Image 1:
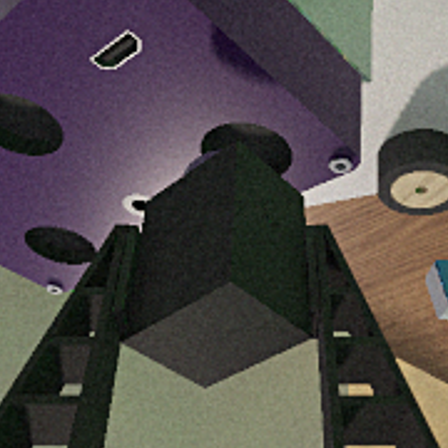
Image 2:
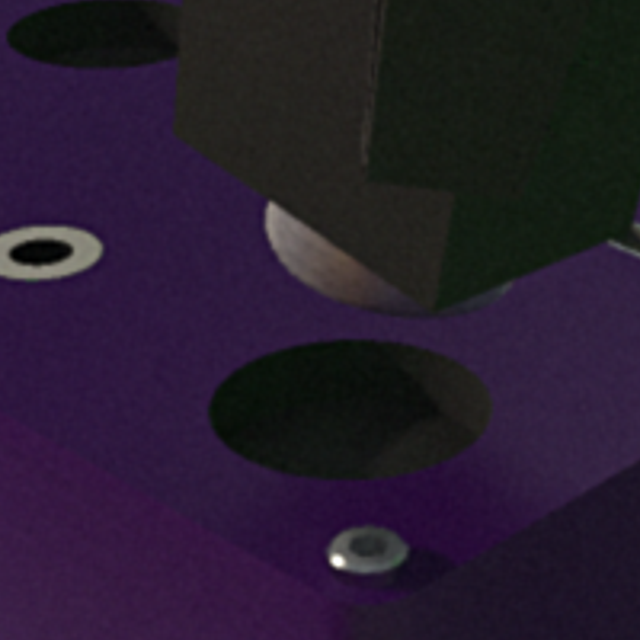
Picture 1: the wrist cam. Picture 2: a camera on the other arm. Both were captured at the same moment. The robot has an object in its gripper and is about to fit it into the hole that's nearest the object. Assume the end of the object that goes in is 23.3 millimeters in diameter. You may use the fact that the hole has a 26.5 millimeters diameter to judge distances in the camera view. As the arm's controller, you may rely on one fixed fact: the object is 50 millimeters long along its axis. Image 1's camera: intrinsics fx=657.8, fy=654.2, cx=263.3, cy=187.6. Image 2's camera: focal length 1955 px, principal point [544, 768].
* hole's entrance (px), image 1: [246, 154]
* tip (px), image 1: [226, 181]
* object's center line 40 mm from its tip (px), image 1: [218, 303]
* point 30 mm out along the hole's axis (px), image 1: [231, 242]
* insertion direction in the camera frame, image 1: [0.11, -0.79, 0.60]
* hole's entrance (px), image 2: [351, 406]
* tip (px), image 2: [393, 249]
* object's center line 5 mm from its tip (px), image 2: [401, 200]
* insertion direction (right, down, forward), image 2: [-0.02, 0.77, 0.64]
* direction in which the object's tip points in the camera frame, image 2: [-0.19, 0.70, 0.69]
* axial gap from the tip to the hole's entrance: 13.8 mm
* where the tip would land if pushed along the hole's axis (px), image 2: [397, 385]
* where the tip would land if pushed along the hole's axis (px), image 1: [233, 142]
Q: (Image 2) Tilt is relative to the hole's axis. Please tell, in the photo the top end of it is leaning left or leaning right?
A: right
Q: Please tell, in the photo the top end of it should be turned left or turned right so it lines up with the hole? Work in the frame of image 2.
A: left
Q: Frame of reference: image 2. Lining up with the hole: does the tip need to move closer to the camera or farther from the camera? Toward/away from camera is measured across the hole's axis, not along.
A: closer
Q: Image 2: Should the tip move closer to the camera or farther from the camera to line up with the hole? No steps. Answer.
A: closer
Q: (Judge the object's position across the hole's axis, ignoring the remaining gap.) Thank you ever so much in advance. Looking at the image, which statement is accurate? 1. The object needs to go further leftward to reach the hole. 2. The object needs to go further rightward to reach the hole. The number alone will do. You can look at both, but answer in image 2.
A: 1
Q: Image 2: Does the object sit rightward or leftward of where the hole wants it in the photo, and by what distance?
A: Rightward, 4.4 mm
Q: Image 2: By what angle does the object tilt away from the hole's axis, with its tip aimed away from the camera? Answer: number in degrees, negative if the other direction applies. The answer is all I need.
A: +6
